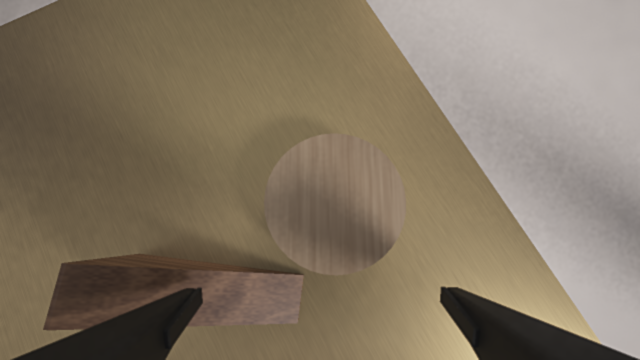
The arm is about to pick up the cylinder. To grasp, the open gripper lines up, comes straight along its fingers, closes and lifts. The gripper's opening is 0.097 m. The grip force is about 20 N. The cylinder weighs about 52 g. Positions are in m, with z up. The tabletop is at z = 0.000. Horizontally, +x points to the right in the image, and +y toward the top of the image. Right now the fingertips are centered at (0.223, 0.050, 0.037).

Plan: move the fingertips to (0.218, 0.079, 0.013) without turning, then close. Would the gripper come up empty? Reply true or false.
false

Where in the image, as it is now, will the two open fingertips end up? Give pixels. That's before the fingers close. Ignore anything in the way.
(218, 224) and (405, 223)

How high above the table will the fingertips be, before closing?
0.013 m

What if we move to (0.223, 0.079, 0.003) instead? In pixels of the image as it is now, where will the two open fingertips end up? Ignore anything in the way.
(233, 225) and (409, 224)
